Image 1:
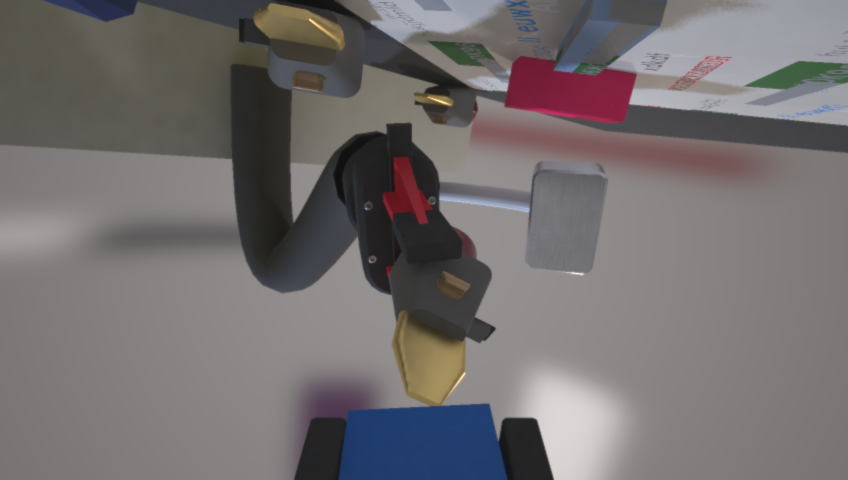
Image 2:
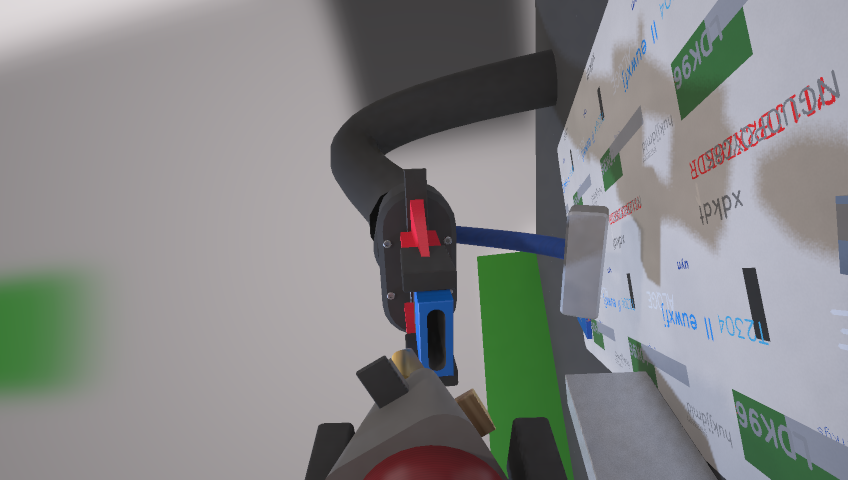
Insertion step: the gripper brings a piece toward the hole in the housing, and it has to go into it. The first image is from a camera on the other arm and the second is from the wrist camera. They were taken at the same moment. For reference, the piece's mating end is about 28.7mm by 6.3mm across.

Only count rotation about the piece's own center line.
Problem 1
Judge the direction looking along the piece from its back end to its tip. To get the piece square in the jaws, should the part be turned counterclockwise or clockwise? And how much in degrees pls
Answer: Clockwise, 28.5°
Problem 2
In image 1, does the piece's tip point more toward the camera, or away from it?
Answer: Toward
